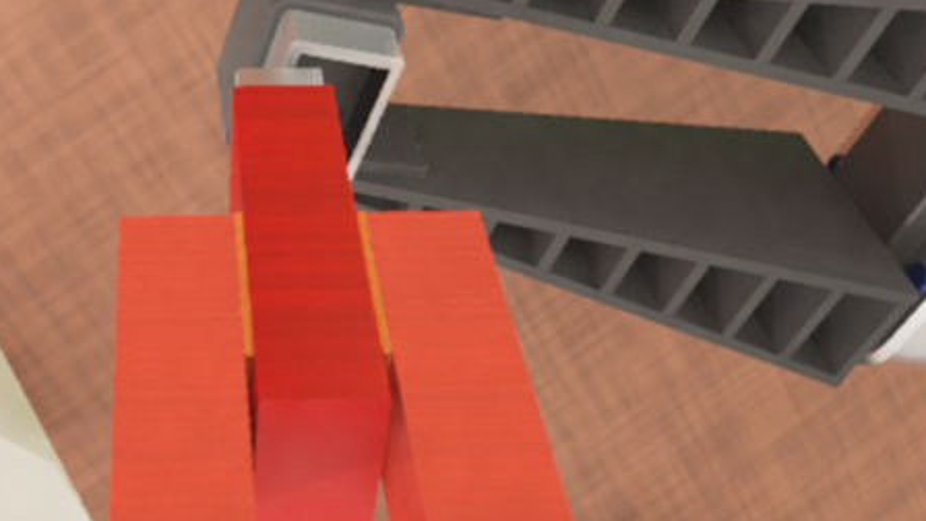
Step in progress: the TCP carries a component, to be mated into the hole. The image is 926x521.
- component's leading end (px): (274, 124)
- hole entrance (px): (320, 123)
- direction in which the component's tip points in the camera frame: [-0.02, -0.63, 0.77]
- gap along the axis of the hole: 1.5 mm
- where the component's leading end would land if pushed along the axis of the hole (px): (273, 117)
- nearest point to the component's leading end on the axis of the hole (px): (322, 130)
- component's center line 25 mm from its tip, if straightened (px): (301, 268)

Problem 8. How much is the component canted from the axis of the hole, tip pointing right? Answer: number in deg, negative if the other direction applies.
+2

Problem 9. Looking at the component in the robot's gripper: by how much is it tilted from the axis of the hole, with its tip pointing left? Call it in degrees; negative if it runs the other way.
-2

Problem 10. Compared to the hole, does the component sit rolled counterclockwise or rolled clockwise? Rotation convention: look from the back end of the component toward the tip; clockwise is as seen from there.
counterclockwise

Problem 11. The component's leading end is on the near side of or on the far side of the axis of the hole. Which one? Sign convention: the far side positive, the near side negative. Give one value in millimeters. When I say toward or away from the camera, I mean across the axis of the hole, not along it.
-2.6

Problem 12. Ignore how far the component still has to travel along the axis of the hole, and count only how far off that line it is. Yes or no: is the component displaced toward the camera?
Yes

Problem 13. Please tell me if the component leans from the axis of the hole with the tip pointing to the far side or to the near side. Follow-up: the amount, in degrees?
3 degrees to the far side

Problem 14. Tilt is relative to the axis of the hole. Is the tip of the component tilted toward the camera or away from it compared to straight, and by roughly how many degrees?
Away from the camera, 3°

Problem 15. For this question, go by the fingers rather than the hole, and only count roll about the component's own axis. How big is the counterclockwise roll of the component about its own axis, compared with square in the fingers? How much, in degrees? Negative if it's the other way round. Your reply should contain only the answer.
0

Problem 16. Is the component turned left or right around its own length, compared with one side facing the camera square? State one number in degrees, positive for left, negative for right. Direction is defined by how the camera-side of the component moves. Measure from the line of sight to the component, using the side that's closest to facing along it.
-8
